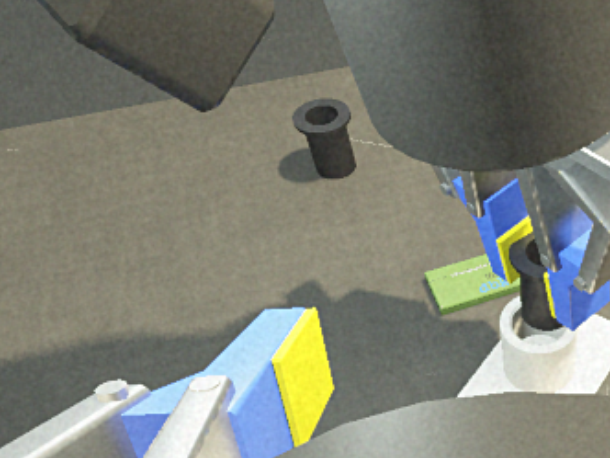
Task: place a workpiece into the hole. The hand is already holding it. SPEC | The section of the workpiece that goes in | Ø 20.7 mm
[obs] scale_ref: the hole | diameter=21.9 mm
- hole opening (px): (539, 321)
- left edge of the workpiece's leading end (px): (520, 311)
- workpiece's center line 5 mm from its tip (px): (547, 302)
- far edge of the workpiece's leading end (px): (547, 292)
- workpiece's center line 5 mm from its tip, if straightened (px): (547, 302)
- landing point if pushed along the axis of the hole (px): (547, 312)
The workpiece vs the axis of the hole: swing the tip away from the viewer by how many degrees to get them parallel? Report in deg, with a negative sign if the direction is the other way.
3
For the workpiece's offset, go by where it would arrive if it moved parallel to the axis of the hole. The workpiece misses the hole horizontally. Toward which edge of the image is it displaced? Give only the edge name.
right
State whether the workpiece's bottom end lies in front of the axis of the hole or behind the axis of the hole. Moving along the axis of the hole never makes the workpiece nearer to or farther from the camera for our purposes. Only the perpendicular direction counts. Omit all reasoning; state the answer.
behind
